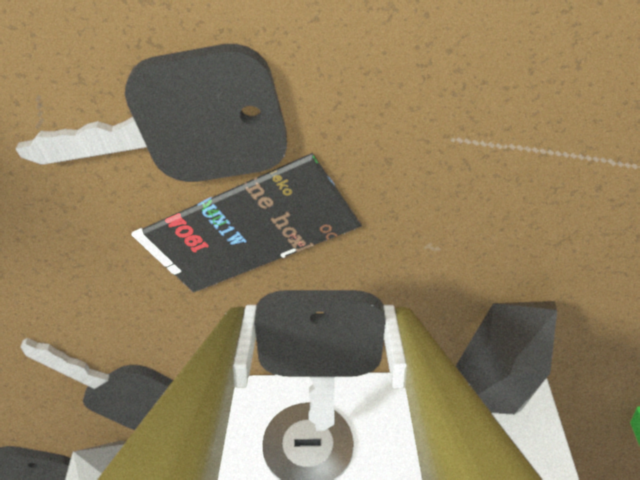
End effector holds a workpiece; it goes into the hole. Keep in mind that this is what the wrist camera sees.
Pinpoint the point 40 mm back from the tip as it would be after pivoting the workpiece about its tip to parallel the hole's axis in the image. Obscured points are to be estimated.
[319, 327]
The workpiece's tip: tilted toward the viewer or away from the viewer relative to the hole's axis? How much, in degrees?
0°
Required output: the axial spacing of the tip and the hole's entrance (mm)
6.6 mm
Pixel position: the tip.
[320, 427]
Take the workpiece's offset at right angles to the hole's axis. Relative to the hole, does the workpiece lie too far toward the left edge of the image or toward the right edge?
It lies too far toward the right edge.
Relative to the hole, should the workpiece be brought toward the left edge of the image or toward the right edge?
It should be brought toward the left edge.
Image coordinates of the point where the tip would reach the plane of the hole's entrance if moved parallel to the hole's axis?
[320, 440]
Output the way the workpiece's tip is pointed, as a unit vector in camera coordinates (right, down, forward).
[0.00, 0.71, 0.71]
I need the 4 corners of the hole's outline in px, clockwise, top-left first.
[294, 439], [321, 438], [321, 446], [294, 446]
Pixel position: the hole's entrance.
[307, 442]
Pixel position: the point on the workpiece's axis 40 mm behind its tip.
[319, 327]
